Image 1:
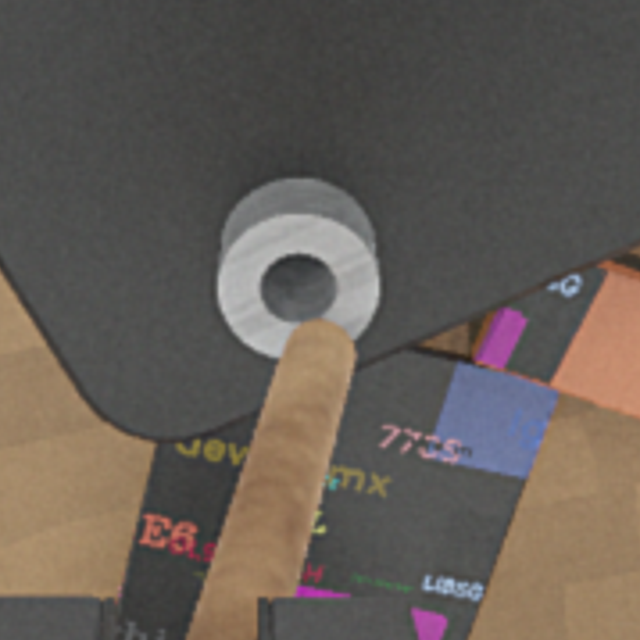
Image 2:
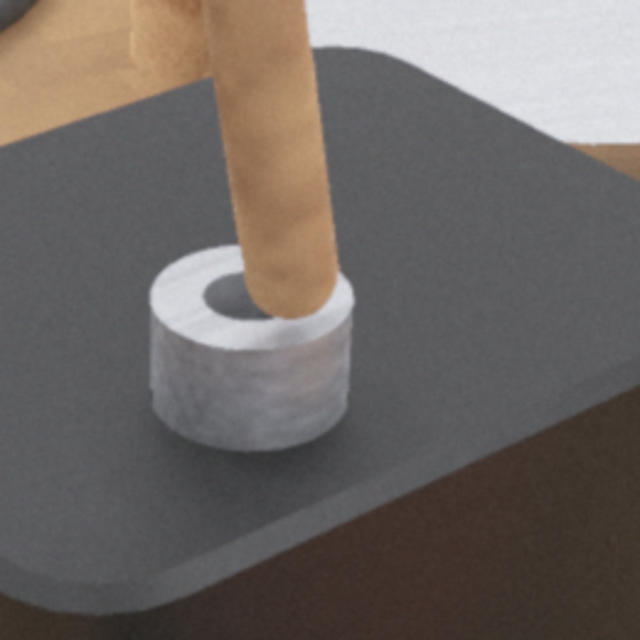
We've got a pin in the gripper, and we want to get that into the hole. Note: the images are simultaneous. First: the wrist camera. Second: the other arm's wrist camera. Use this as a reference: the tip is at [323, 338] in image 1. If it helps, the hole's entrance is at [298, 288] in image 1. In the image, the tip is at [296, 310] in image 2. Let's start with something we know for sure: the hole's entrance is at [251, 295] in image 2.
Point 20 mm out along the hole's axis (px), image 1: [300, 389]
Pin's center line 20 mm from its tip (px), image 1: [292, 447]
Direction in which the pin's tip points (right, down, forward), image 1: [0.18, -0.51, 0.84]
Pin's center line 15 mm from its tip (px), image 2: [271, 130]
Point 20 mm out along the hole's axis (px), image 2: [257, 44]
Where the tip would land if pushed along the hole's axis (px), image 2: [296, 324]
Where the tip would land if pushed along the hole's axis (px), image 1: [323, 332]
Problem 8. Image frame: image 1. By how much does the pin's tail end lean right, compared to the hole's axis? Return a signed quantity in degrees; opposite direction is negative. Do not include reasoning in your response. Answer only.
-9
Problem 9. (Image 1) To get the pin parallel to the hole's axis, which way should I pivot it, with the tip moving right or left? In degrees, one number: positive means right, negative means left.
-9
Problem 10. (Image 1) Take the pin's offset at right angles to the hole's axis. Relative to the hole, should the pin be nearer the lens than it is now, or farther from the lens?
Nearer
